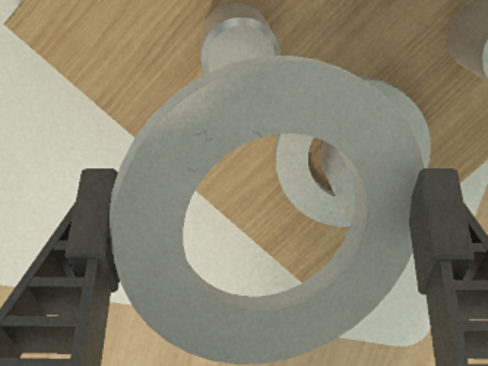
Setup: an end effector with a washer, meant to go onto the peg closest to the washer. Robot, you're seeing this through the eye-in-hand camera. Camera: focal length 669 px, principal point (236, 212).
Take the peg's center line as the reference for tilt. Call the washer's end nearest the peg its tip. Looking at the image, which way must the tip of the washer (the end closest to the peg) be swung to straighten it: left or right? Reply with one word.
right

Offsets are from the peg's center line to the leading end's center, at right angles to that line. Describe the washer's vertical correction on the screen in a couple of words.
Move it up

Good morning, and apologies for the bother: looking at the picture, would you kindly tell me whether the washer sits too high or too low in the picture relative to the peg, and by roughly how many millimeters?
Too low, by 9.7 mm
